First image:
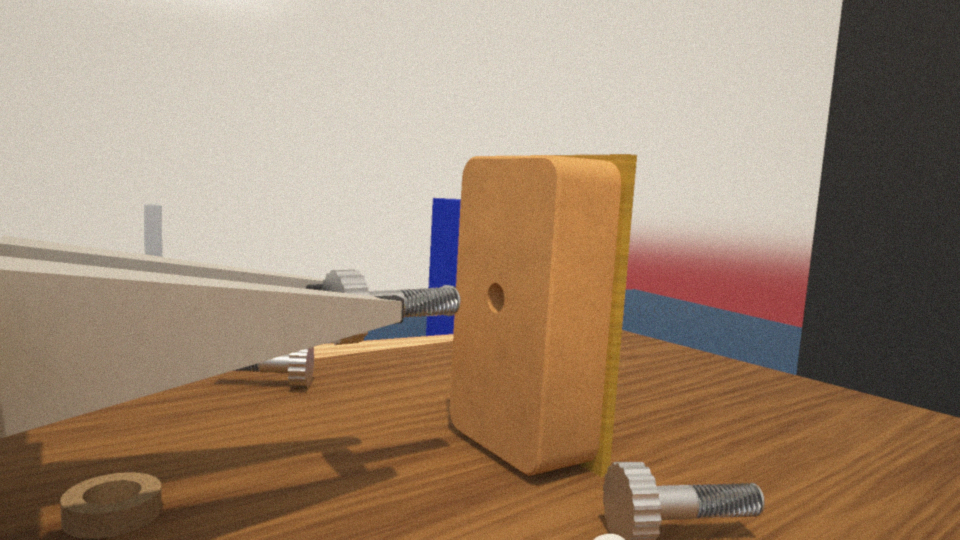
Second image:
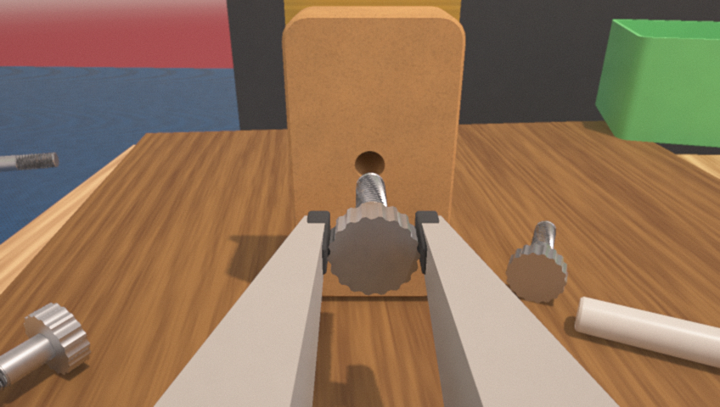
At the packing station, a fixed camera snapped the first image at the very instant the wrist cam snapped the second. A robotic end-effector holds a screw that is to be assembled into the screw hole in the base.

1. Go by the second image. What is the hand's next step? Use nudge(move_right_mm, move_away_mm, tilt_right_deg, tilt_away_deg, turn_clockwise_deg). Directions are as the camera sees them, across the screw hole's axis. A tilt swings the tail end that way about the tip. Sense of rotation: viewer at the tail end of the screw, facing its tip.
nudge(0.0, -0.2, 0, 0, 0)
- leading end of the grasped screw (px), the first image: [454, 300]
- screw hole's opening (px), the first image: [495, 297]
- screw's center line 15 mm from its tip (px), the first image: [416, 302]
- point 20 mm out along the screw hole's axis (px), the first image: [449, 300]
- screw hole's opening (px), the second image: [369, 165]
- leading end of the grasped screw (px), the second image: [370, 185]
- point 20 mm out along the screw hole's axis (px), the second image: [370, 187]
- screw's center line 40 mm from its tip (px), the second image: [373, 247]
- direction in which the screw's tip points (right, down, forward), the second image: [0.00, -0.44, 0.90]
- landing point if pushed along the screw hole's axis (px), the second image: [369, 165]
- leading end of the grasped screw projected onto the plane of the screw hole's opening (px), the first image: [495, 298]

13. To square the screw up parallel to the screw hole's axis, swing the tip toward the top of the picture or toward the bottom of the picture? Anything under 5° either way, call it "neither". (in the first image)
neither
